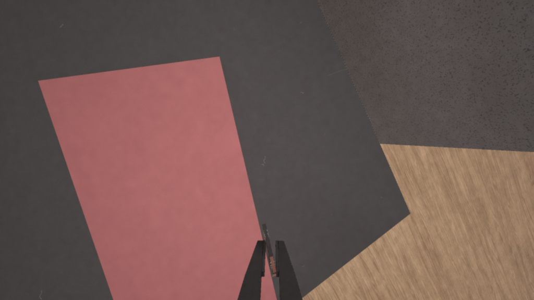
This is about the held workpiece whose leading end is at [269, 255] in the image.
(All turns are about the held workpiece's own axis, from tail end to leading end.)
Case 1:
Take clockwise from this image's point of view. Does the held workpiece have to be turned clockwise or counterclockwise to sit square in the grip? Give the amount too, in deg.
clockwise, 15 degrees
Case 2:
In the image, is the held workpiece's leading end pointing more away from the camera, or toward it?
away
